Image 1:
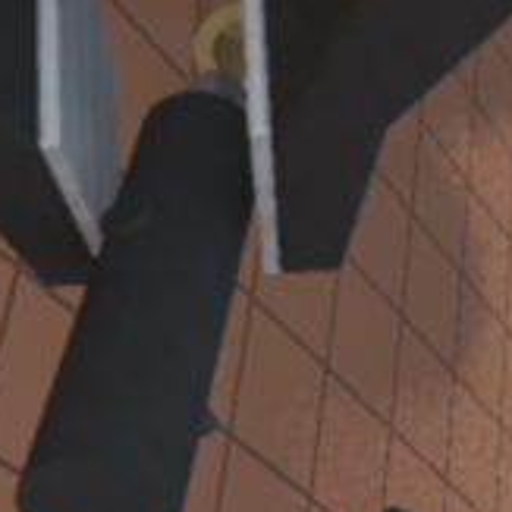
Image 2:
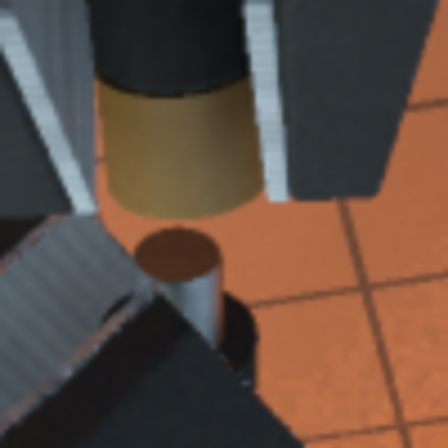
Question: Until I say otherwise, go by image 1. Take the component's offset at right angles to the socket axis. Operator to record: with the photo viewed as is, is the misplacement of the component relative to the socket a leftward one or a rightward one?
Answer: Leftward
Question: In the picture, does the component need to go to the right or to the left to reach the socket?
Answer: It needs to go to the right.
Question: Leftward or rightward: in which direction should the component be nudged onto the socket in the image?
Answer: Rightward
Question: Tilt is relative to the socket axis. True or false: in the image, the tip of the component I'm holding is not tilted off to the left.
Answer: True
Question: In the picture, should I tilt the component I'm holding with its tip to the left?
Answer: Yes
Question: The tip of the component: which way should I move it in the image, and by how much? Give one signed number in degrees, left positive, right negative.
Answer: 10°
